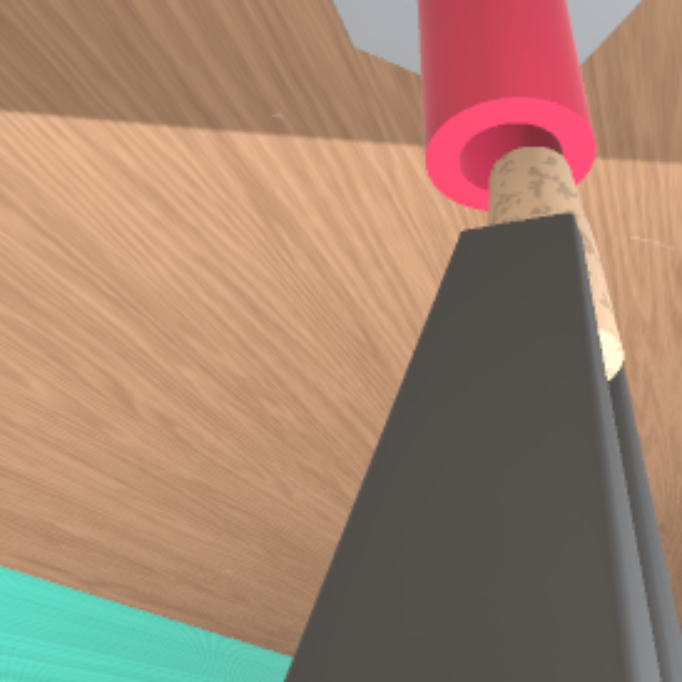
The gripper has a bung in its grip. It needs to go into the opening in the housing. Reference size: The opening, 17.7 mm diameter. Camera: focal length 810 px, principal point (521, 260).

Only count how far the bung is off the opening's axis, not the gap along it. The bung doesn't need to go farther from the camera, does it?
No, it doesn't.

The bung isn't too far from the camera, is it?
Yes, it is.

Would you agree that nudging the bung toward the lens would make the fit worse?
No

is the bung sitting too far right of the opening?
yes

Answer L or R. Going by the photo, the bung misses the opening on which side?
R

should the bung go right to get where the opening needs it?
no

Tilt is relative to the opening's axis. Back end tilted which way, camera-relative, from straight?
Toward the camera.
